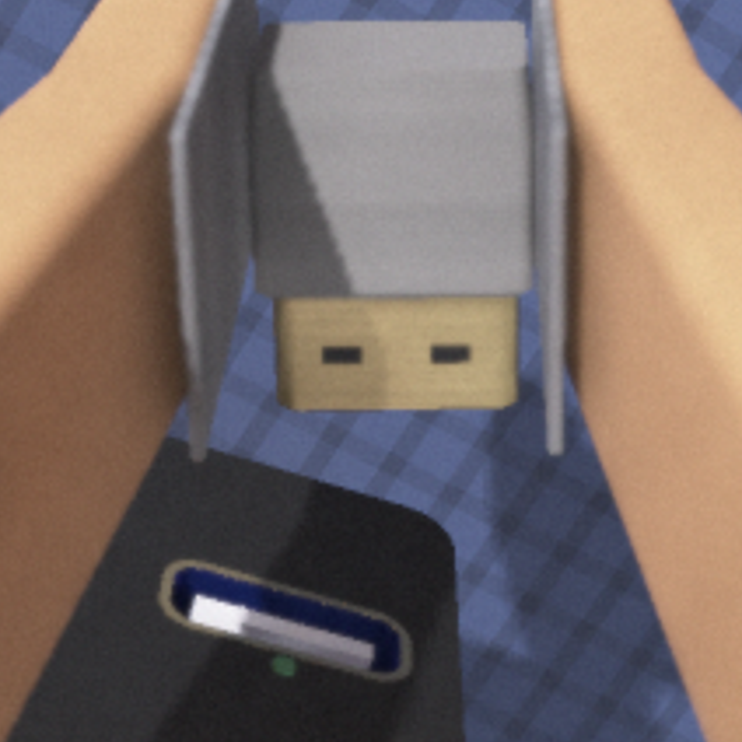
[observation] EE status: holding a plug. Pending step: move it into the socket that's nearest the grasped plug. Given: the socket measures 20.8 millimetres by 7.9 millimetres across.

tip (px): (399, 388)
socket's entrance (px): (287, 619)
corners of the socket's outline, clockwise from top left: (176, 561), (400, 625), (401, 679), (166, 614)
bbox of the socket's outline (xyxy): [166, 561, 401, 679]
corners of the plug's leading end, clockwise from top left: (282, 367), (518, 364), (520, 410), (274, 413)
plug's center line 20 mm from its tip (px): (394, 170)
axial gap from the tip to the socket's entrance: 24 mm
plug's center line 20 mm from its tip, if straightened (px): (483, 178)
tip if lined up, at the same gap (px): (381, 382)
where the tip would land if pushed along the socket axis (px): (304, 625)

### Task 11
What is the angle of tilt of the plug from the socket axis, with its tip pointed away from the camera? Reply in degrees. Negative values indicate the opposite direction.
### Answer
7

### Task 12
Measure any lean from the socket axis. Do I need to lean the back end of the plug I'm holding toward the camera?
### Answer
No.

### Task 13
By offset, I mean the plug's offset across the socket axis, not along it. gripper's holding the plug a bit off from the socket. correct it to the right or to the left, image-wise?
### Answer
to the left

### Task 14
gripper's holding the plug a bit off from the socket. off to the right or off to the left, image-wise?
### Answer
to the right

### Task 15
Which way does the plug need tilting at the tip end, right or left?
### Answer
Left

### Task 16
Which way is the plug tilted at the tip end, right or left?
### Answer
Right
